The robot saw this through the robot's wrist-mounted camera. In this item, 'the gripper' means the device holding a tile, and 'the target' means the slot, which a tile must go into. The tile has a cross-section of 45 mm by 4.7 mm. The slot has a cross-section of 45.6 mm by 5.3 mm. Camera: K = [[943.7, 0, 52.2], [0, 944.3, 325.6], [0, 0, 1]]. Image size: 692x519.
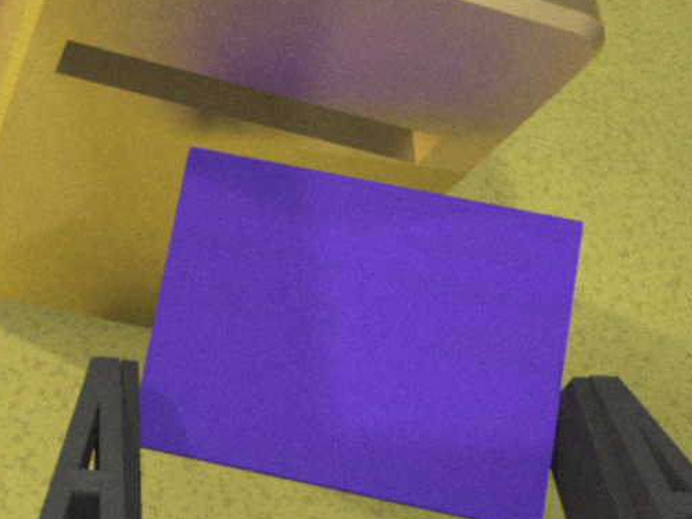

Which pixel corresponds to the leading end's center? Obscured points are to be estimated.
[378, 188]
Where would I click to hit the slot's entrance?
[252, 105]
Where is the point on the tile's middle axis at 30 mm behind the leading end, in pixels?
[334, 441]
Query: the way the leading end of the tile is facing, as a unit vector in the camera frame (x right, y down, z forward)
[0.21, -0.97, 0.15]
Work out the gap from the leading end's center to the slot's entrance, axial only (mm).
5.7 mm
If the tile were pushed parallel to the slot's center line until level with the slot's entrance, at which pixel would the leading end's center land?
[374, 150]
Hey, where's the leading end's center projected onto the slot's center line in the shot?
[252, 144]
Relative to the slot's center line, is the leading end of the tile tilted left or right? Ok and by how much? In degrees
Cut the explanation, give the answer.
Right, 12 deg
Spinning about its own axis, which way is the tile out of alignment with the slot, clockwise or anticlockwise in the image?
It's out anticlockwise.
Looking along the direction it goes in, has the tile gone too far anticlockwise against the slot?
Yes
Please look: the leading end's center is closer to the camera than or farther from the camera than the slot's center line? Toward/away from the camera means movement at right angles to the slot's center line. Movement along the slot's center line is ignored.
Farther
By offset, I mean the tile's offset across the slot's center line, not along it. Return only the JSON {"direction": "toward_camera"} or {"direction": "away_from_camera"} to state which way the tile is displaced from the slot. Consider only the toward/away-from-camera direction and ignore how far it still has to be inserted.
{"direction": "away_from_camera"}
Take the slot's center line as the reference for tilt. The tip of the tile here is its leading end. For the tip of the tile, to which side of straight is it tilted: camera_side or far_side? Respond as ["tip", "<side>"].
["tip", "camera_side"]
